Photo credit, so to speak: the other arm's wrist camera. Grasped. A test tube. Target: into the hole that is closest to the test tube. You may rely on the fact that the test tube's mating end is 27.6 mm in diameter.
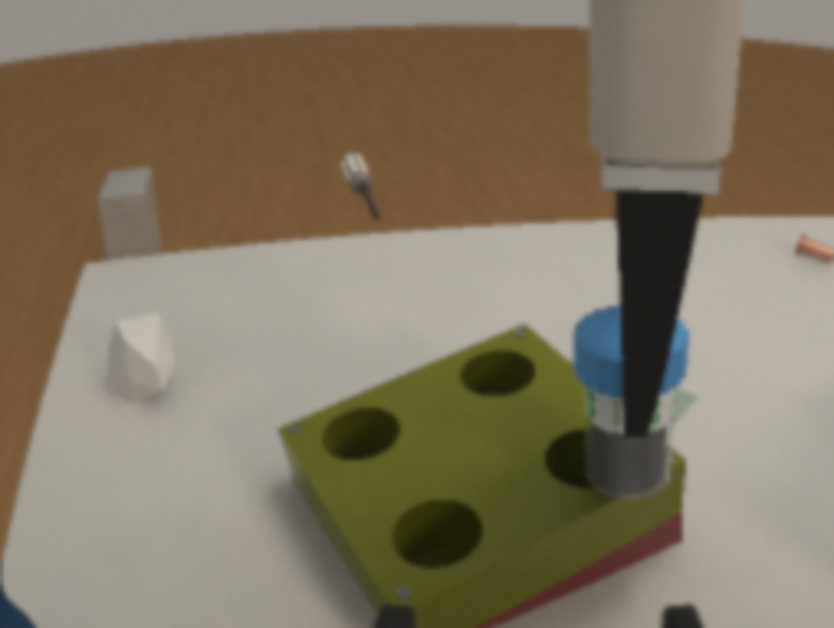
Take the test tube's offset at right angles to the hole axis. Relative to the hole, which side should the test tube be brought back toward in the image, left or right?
Left
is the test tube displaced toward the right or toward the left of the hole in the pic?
toward the right
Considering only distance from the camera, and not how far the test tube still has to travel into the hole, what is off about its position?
It is too close to the camera
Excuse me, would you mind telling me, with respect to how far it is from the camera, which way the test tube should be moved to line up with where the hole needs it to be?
Farther from the camera
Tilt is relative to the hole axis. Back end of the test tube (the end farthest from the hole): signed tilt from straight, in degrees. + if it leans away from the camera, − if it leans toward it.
5°
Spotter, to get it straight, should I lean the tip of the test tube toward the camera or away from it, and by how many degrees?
Away from the camera, 5°
